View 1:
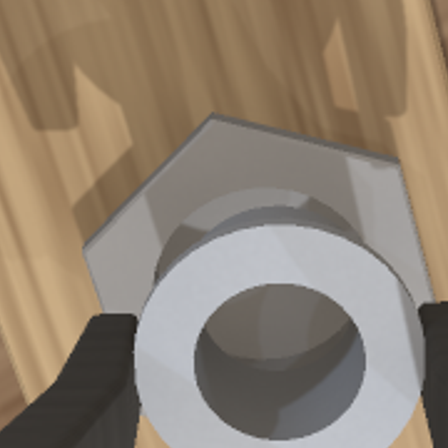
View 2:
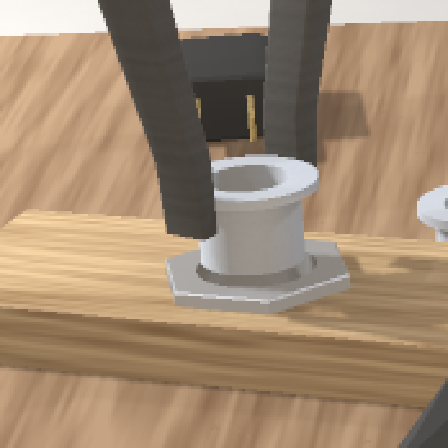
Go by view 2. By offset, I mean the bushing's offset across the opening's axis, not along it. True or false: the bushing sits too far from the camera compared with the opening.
False
